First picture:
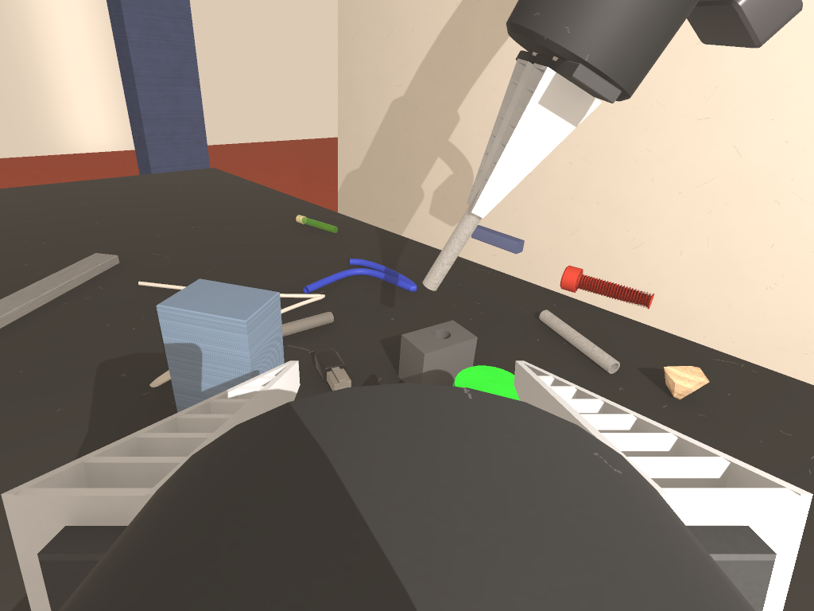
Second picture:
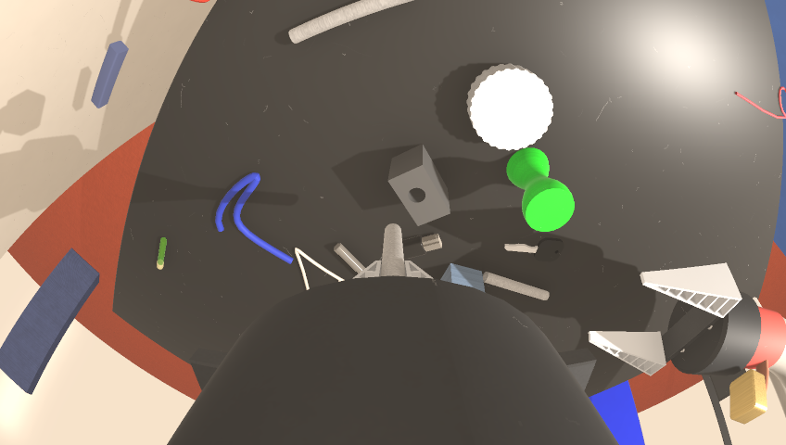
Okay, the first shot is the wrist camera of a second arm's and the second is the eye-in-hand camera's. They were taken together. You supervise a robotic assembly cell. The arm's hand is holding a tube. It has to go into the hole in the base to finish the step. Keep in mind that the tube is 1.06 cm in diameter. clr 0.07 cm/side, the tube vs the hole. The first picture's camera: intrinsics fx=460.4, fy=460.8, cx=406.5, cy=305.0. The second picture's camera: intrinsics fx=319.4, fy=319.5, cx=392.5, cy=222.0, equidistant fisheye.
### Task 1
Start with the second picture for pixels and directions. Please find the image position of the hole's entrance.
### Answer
(416, 195)
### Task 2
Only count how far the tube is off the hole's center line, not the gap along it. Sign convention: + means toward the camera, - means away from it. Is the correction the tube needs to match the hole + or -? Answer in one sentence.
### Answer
The correction is +.
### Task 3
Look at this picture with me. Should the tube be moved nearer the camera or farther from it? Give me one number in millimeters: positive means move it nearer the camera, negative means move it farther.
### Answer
+9.9 mm
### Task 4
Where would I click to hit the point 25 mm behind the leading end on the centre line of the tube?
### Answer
(392, 244)
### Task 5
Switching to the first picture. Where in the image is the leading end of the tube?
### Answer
(429, 285)
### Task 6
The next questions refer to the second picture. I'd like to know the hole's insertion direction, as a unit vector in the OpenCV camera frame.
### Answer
[0.08, -0.62, 0.78]
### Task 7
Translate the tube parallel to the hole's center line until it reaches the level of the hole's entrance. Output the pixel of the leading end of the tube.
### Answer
(396, 205)
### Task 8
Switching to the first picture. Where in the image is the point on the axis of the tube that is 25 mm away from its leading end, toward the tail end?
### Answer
(448, 255)
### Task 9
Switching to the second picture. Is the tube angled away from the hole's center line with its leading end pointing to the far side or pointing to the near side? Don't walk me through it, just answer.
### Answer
far side
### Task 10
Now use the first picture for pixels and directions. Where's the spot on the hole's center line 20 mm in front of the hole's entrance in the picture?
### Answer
(445, 307)
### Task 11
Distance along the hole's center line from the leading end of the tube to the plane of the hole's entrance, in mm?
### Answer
28.5 mm
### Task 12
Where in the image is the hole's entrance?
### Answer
(441, 334)
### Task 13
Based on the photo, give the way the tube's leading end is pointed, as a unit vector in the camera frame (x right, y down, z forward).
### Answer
[-0.47, 0.76, 0.45]
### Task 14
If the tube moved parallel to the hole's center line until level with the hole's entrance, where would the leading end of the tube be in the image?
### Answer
(425, 323)
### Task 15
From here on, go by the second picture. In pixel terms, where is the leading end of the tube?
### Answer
(392, 231)
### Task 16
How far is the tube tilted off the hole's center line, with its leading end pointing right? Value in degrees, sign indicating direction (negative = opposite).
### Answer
-3
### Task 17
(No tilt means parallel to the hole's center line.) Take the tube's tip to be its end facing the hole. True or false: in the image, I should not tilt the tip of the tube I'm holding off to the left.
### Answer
True
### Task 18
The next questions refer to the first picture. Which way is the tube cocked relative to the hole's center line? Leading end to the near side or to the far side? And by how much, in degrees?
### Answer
0°
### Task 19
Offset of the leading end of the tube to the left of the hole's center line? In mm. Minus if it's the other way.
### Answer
11.6
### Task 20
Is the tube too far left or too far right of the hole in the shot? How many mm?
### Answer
Left, 11.6 mm
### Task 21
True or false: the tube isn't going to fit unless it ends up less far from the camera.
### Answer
True
